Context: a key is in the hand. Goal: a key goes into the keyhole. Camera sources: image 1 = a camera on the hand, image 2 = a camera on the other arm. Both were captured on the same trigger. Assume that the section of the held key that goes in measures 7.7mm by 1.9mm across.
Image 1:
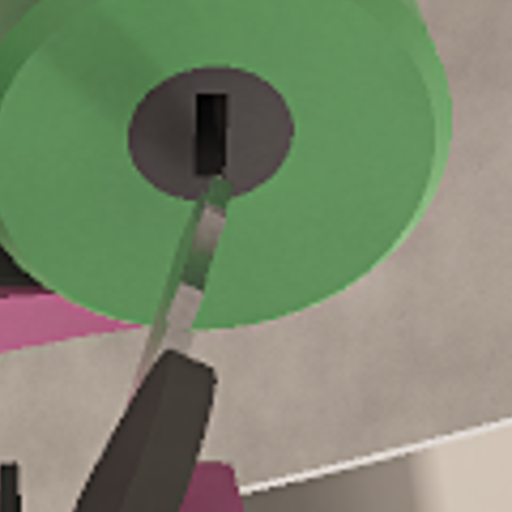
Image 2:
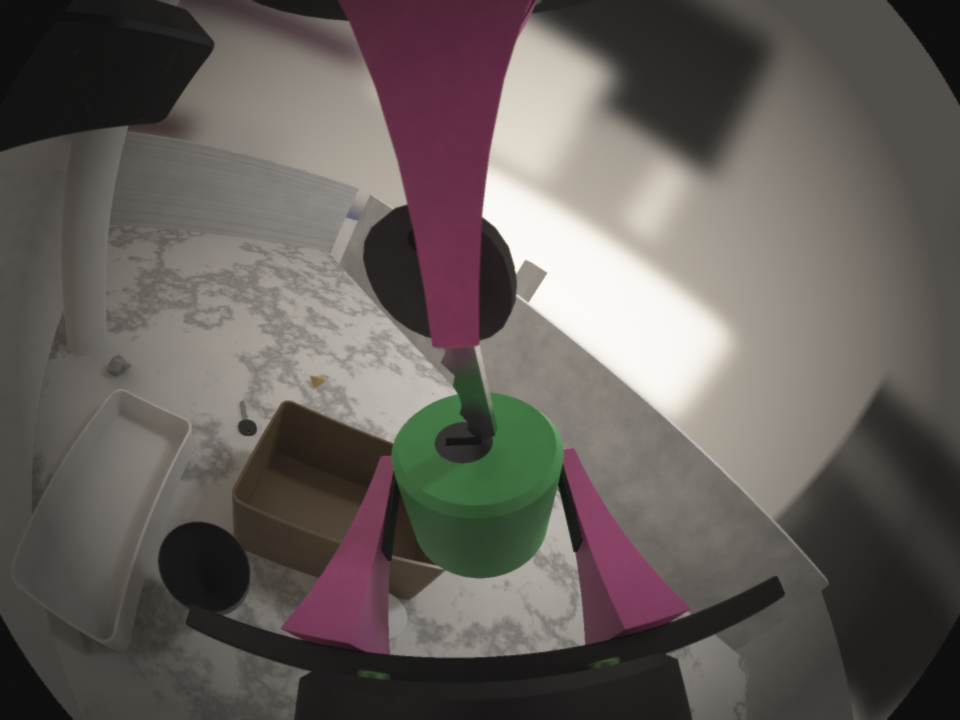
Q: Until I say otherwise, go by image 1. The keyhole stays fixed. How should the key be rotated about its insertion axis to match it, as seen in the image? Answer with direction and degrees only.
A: counterclockwise 22 degrees
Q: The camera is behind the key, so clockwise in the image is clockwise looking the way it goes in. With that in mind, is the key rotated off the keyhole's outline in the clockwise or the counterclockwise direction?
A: It's rotated off in the clockwise direction.
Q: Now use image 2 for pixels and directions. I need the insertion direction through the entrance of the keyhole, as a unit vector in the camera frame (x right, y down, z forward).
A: [0.03, 0.85, 0.52]
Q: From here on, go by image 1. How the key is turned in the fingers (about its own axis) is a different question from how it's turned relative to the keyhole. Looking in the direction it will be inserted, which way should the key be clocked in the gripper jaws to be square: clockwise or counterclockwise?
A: Counterclockwise
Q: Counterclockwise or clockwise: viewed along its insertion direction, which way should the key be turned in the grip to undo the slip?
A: It should be turned counterclockwise in the grip.
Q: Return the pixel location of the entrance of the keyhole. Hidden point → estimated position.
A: (210, 136)
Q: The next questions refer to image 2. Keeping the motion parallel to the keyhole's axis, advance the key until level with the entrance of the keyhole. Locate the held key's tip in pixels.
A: (482, 439)
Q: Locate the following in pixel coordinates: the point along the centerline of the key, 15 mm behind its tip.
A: (470, 396)
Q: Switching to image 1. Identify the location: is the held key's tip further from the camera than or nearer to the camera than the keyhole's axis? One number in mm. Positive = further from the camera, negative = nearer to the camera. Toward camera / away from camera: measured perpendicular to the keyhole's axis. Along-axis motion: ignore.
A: 4.4
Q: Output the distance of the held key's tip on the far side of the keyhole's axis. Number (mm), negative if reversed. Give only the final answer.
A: 4.4
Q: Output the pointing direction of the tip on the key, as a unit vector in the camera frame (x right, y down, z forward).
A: [0.22, -0.42, 0.88]
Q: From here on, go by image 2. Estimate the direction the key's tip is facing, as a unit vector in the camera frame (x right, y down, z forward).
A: [0.16, 0.69, 0.71]
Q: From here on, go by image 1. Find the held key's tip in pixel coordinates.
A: (216, 187)
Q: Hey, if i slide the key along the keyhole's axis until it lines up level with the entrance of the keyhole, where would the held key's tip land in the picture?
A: (214, 178)
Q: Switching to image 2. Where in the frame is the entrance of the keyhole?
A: (463, 441)
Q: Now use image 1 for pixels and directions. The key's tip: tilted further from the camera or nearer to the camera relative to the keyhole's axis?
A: further
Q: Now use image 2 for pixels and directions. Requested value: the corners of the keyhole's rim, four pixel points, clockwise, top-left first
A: (446, 438), (481, 436), (481, 444), (445, 446)
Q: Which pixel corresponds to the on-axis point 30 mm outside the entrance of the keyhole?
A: (454, 324)
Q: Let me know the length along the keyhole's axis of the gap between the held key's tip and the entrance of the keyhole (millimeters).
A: 1.2
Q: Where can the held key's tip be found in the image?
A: (482, 435)
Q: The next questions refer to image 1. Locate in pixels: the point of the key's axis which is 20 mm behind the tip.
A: (174, 323)
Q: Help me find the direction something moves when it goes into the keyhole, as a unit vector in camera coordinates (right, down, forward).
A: [-0.02, -0.56, 0.83]
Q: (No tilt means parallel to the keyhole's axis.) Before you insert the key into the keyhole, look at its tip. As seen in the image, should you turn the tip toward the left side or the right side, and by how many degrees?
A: The left side, 12 degrees
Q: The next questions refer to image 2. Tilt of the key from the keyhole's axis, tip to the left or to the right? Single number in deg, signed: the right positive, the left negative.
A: 8
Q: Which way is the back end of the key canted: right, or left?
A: It's canted left.
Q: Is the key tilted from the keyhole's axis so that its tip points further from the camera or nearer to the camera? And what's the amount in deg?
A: 14 deg further
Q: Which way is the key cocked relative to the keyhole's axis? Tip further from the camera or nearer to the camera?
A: further
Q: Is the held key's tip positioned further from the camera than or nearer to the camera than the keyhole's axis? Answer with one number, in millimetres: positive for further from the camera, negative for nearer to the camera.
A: 0.4
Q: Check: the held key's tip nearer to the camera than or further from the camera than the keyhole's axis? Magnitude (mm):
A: 0.4 mm further
